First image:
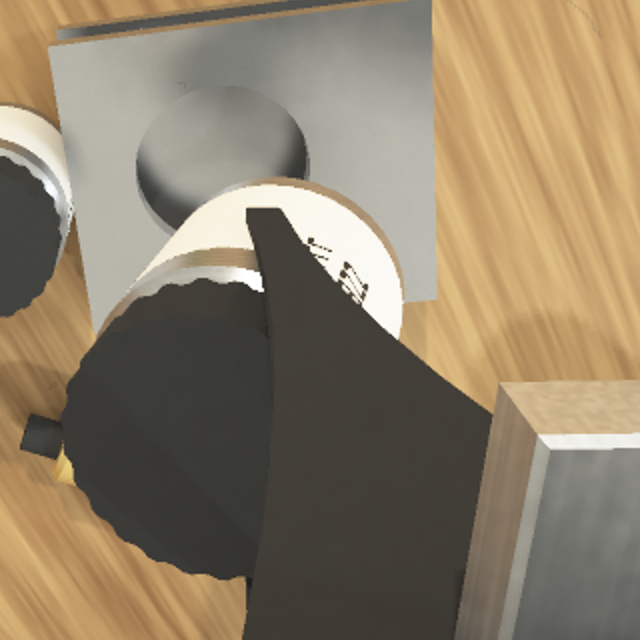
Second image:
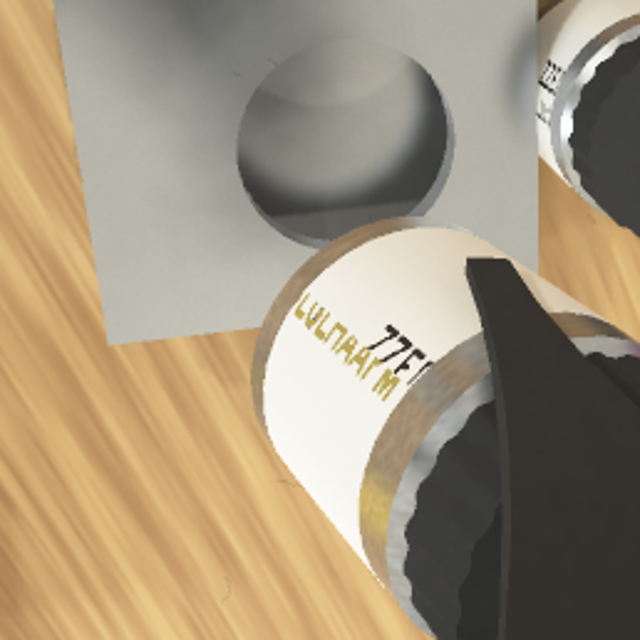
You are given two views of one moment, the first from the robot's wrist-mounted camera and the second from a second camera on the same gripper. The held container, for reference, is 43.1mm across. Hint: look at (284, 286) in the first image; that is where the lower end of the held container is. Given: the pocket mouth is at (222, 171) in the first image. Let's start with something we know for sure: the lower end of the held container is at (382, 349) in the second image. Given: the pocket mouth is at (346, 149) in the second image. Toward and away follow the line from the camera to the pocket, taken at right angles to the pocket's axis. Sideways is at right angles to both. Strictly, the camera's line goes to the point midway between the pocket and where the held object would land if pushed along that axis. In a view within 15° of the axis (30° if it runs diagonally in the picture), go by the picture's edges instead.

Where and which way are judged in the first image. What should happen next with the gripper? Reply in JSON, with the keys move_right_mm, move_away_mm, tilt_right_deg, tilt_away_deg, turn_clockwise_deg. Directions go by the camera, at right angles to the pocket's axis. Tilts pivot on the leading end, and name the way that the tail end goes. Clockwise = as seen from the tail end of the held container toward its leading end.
{"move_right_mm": -8.2, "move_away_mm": 4.6, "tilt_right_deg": 16, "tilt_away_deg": 5, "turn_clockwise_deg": 0}
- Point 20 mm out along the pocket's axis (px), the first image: (226, 196)
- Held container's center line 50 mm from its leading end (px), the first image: (216, 423)
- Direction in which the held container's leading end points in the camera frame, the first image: [0.33, -0.36, 0.87]
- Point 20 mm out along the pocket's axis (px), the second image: (361, 177)
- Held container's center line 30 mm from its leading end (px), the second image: (488, 446)
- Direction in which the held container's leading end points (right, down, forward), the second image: [-0.39, -0.39, 0.83]
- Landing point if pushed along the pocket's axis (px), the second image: (311, 177)
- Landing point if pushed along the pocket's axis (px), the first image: (249, 148)

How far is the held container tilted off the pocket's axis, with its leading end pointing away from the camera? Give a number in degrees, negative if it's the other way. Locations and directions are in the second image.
-8.4
